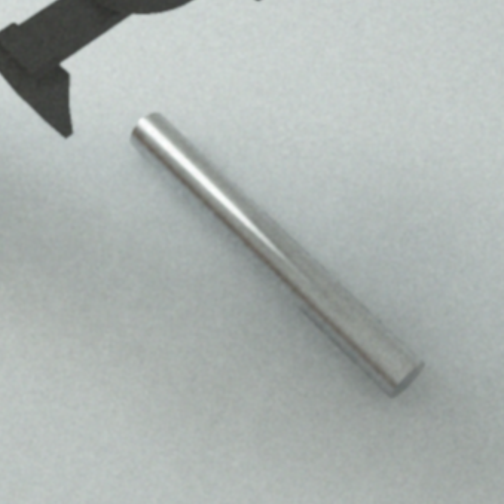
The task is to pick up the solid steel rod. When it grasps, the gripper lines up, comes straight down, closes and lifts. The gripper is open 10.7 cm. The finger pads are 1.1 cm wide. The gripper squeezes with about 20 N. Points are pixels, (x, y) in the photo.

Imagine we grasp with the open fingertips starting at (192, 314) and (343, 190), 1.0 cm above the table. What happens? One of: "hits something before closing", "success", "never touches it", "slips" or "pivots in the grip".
success
